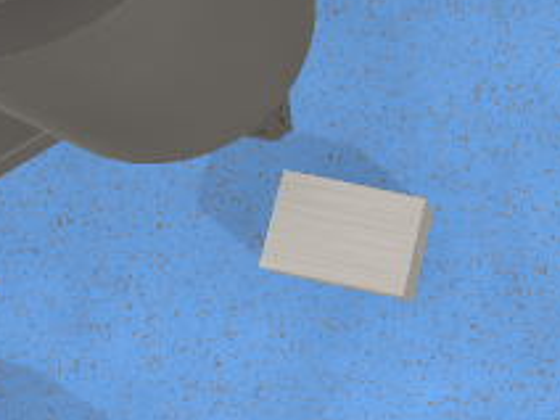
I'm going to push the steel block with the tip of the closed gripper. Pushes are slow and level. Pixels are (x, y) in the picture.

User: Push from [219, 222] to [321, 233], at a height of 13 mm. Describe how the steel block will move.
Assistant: It slides along with almost no turn.
